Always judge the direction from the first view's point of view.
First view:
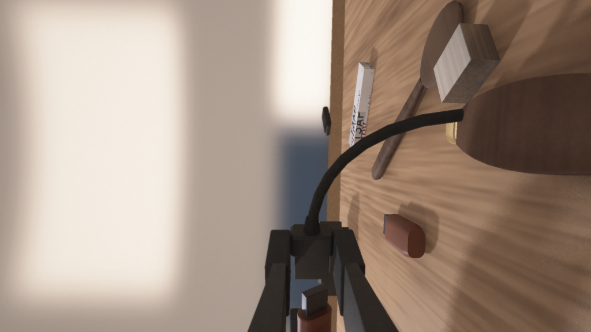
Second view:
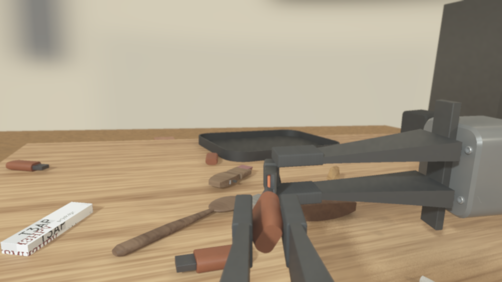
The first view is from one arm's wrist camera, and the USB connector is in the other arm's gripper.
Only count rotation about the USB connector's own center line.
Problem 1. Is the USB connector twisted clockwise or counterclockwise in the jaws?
Counterclockwise
